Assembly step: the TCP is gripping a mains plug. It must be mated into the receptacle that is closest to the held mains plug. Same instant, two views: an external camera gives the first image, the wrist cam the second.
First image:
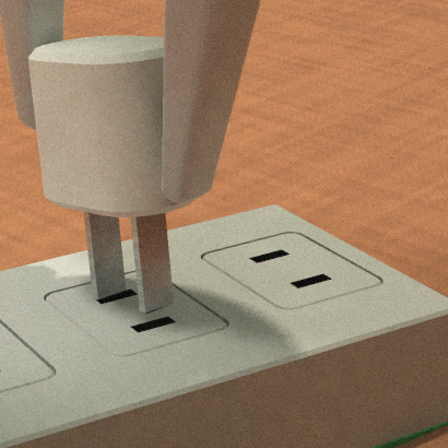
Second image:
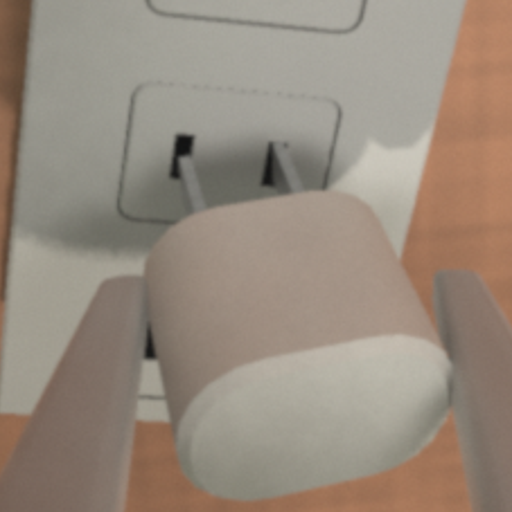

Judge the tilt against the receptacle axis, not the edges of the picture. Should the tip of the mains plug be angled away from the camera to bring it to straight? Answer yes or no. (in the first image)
yes
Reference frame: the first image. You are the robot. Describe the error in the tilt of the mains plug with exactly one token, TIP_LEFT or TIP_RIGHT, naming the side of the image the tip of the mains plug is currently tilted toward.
TIP_RIGHT
